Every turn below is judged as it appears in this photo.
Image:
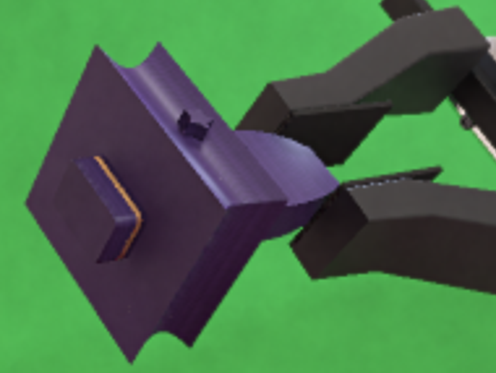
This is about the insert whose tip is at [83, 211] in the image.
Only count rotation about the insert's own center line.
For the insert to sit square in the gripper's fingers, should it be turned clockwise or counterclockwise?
clockwise

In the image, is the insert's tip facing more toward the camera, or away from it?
toward
